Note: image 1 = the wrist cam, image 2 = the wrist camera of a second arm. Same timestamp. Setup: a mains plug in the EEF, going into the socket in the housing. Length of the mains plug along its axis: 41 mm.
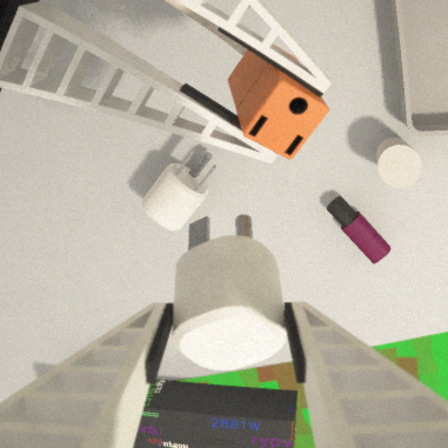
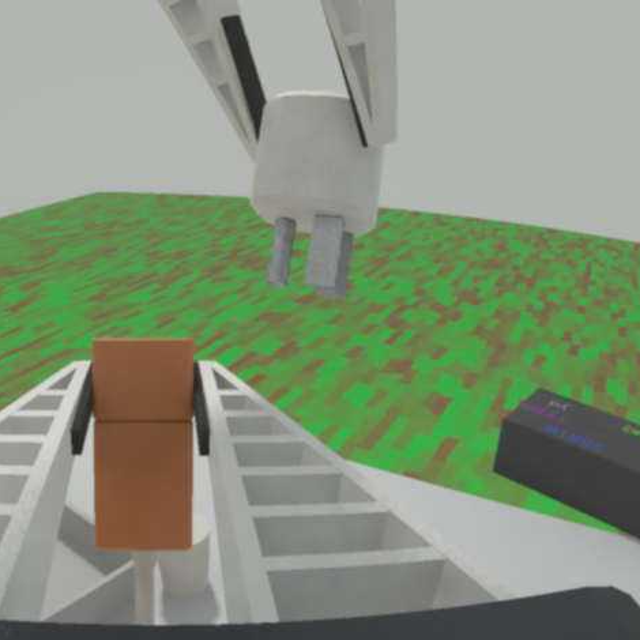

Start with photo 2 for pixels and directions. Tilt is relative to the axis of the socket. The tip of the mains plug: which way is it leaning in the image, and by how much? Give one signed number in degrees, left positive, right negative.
10°

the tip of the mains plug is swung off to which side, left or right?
left

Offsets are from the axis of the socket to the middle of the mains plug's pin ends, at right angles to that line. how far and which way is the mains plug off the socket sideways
33.5 mm right
